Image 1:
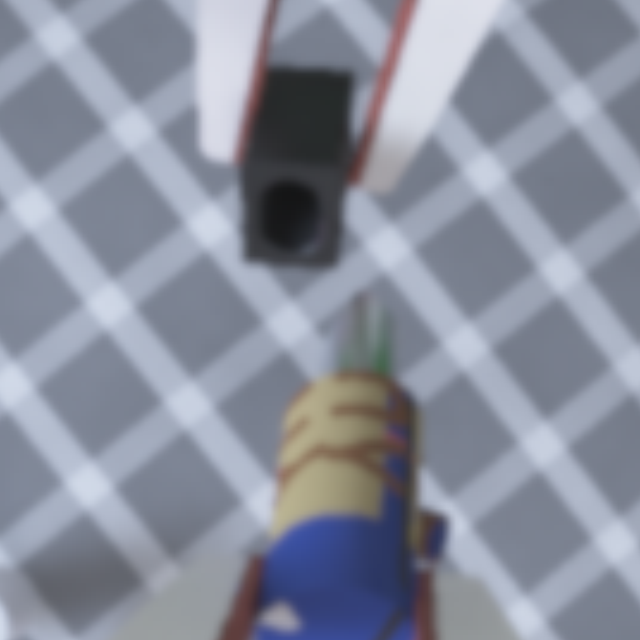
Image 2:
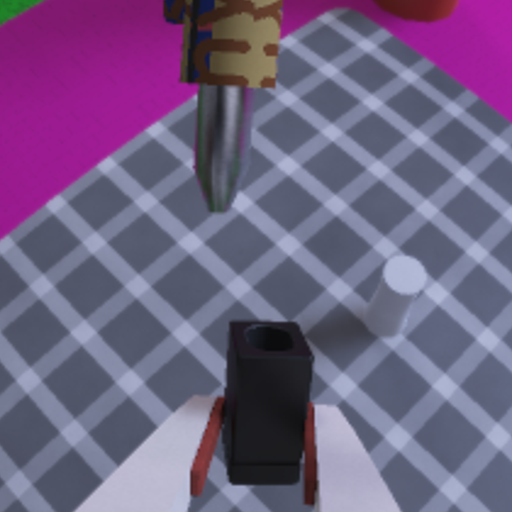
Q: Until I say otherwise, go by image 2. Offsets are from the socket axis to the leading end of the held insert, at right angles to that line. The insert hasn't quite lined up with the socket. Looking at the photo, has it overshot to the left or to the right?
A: It has overshot to the left.

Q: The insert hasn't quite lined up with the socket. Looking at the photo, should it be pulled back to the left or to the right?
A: It should be pulled back to the right.

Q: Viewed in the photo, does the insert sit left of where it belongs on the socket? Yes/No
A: Yes

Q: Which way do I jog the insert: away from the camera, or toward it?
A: away
